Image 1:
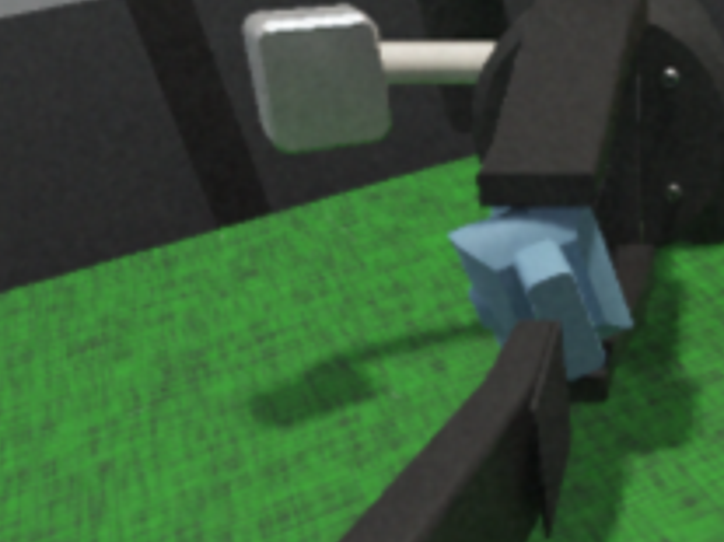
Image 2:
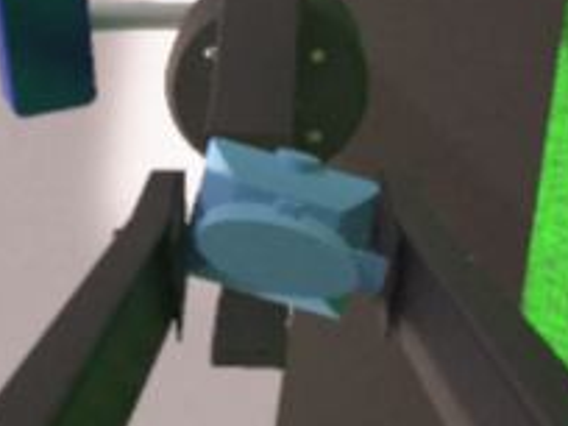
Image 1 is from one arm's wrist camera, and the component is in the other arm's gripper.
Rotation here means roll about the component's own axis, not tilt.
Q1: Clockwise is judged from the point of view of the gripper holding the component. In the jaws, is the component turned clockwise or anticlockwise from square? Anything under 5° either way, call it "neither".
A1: Clockwise
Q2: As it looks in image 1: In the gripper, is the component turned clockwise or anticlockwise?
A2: Anticlockwise
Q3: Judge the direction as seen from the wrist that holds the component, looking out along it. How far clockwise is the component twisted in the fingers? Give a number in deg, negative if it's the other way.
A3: 15.7
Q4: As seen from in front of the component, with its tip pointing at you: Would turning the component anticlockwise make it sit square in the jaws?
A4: No
